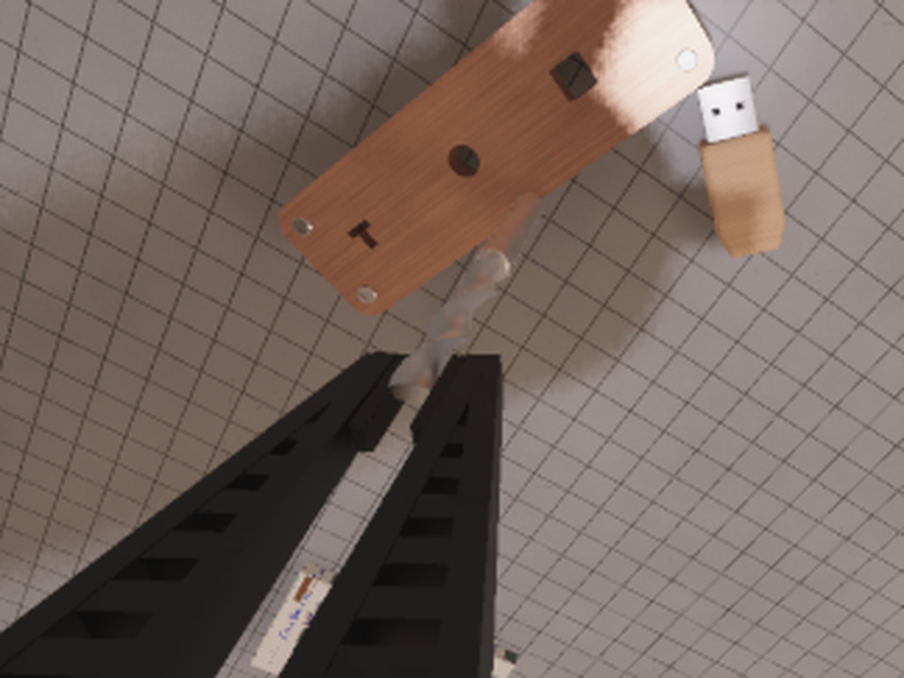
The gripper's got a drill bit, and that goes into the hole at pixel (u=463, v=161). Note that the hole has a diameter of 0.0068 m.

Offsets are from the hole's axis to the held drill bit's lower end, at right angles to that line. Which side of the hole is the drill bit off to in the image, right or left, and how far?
Right, 13.5 mm
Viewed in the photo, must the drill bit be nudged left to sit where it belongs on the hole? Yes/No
Yes
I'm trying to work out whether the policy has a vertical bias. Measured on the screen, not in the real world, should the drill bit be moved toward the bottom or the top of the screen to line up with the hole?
Top
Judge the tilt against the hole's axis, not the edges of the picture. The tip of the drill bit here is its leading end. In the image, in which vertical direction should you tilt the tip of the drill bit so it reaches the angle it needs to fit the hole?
Down
